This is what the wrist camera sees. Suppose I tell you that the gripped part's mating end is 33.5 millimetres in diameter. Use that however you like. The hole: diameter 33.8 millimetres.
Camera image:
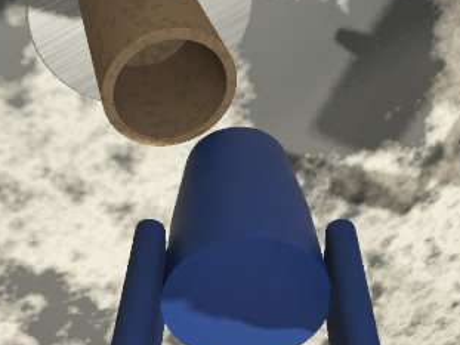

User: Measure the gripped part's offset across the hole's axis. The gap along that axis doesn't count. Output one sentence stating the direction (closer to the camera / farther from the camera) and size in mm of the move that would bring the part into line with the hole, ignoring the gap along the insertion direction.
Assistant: Move it 12.2 mm closer to the camera.
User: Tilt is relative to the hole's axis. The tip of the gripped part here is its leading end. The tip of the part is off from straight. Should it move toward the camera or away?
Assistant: toward
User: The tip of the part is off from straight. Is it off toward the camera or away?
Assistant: away
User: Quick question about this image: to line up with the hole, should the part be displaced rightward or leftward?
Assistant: It should be displaced leftward.
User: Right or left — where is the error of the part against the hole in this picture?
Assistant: Right
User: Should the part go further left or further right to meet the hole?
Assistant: left
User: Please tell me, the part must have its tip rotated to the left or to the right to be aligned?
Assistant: To the left.
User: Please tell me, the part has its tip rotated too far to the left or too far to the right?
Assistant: Too far to the right.
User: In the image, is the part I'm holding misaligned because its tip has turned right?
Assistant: Yes
